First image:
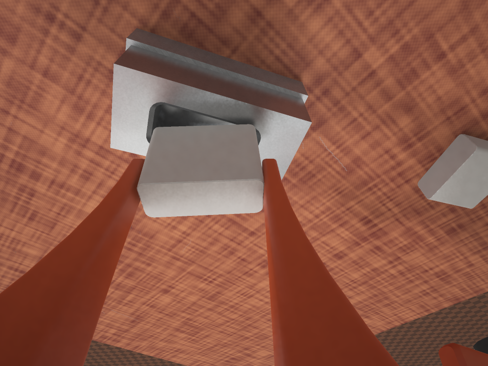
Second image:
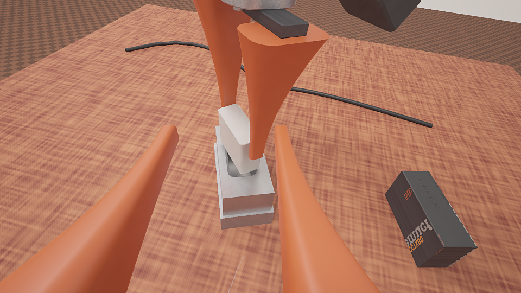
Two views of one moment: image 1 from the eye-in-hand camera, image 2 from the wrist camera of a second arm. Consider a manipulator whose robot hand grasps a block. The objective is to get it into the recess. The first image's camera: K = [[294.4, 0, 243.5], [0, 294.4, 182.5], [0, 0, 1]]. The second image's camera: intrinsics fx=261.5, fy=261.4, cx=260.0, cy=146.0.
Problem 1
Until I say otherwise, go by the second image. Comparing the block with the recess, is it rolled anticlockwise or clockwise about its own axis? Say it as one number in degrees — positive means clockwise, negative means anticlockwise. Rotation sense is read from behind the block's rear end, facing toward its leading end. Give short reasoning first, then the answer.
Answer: Across its leading end, its midline runs from [229, 156] to [248, 149]
Matched to the recess, that would run from [229, 154] to [249, 151]
So it's rolled about 18° anticlockwise
Answer: -18
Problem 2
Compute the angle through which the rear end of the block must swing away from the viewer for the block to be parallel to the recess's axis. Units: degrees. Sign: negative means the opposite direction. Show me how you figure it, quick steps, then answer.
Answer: Leading end at [239, 152]
30 mm back along its center line: [239, 127]
If it were straight, that would be at [240, 125]
The difference has a component of 1.6 px toward the viewer
At about 0.84 px/mm, that's 1.6 / 0.84 = 1.9 mm
Its rear end leans asin(1.9 / 30) = 4° that way, so its leading end points away from the viewer
Answer: 4
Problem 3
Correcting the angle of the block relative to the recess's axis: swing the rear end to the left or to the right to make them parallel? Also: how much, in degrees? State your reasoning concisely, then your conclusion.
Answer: Leading end at [239, 152]
30 mm back along its center line: [239, 127]
If it were straight, that would be at [240, 125]
The difference has a component of 1.2 px to the left
At about 1.31 px/mm, that's 1.2 / 1.31 = 0.9 mm
Its rear end leans asin(0.9 / 30) = 2° that way, so its leading end points to the right
Answer: Right, 2 degrees
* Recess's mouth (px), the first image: [203, 138]
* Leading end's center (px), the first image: [206, 142]
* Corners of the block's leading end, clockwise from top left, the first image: [151, 126], [255, 123], [254, 156], [160, 159]
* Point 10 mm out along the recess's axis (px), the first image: [201, 150]
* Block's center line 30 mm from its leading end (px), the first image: [203, 190]
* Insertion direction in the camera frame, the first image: [-0.02, -0.65, 0.76]
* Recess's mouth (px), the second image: [239, 154]
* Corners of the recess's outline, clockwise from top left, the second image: [225, 137], [246, 135], [254, 173], [230, 175]
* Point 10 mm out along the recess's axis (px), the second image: [239, 146]
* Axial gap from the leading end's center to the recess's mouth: 2.9 mm
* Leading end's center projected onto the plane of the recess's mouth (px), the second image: [239, 155]
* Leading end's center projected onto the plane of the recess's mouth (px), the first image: [206, 138]
